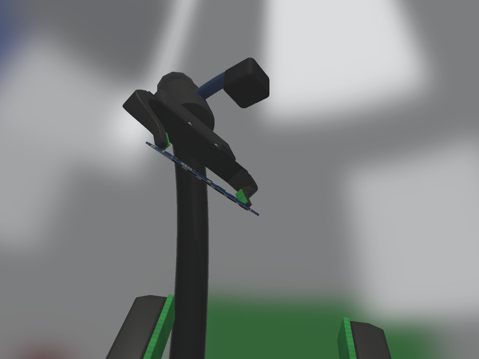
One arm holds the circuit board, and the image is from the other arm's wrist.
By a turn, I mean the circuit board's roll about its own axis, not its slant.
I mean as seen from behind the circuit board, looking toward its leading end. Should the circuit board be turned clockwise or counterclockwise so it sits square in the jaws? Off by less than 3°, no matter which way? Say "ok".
ok
